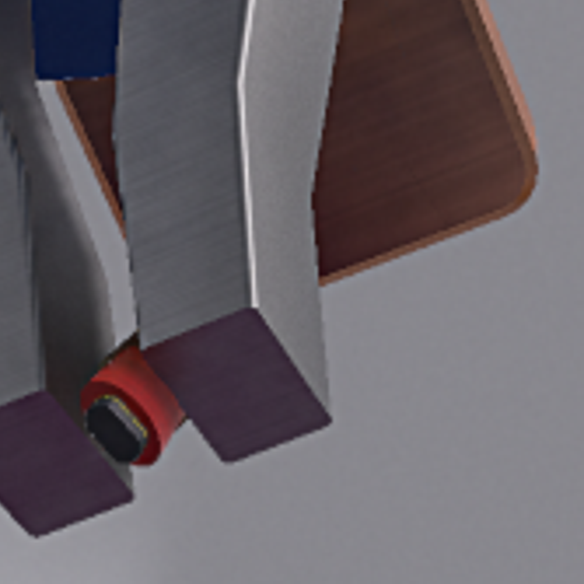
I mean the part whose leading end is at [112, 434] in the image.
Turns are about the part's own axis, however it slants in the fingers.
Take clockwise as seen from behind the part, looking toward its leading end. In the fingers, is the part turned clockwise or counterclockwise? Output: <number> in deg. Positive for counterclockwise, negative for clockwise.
-18.5
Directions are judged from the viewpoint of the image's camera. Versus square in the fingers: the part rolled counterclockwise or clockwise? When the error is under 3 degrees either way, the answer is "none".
counterclockwise
